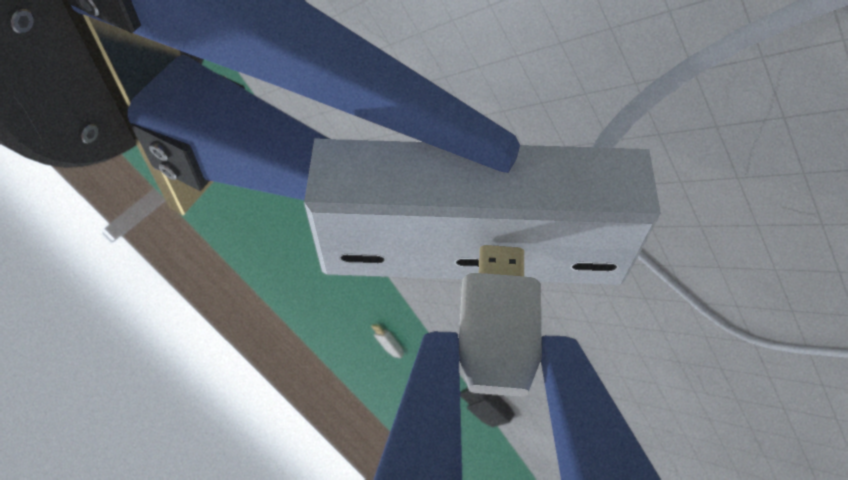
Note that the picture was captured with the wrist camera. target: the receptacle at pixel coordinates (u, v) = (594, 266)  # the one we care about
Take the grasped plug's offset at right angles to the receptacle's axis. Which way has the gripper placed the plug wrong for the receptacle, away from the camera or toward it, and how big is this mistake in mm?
Toward the camera, 11 mm.

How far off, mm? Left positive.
17 mm

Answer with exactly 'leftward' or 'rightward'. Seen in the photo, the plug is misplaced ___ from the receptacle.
leftward

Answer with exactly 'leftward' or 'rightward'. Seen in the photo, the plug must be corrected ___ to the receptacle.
rightward

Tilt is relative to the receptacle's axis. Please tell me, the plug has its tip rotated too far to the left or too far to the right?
Too far to the right.

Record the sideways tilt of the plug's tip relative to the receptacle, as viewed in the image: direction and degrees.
Right, 2°
